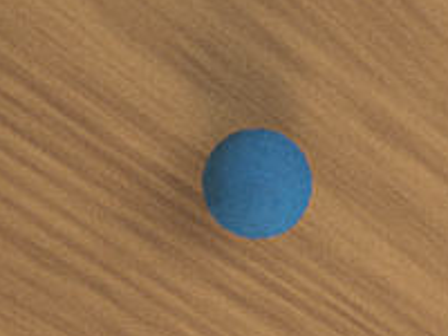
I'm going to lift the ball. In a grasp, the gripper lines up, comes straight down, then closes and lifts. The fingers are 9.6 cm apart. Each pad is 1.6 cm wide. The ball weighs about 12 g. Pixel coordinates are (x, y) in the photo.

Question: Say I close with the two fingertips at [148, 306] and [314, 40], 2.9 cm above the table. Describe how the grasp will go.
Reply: It slips out of the fingers as they lift.
